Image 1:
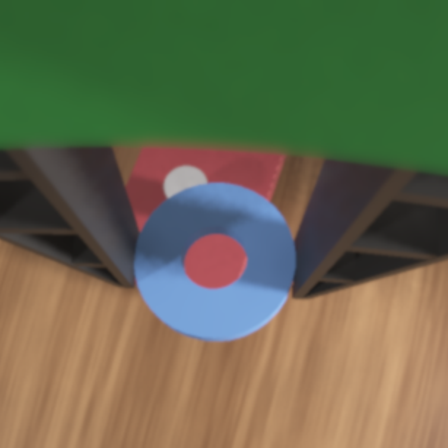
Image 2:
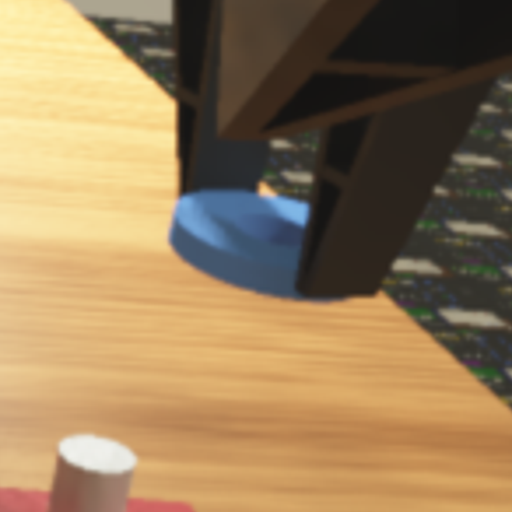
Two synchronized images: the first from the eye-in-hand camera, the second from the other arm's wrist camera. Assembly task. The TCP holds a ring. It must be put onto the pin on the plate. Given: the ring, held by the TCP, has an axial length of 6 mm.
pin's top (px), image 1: (185, 185)
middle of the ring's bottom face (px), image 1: (215, 264)
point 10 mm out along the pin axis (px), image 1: (183, 171)
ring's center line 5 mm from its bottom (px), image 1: (214, 257)
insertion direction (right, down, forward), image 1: [0.06, 0.12, 0.99]
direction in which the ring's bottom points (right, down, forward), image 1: [0.11, 0.12, 0.99]
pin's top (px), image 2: (97, 453)
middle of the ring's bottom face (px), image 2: (268, 259)
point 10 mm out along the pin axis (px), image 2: (107, 401)
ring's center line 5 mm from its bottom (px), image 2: (275, 233)
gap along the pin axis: 31.4 mm
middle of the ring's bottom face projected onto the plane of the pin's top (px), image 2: (232, 417)
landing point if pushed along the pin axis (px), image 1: (218, 294)
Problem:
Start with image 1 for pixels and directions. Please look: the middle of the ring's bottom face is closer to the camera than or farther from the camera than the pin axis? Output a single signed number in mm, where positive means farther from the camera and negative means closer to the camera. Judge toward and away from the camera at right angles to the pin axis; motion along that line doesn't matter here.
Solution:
-36.2
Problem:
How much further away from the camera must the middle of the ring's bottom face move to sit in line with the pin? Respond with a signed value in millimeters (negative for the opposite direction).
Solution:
+36.2
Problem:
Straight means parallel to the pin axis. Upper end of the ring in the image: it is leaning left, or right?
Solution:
left
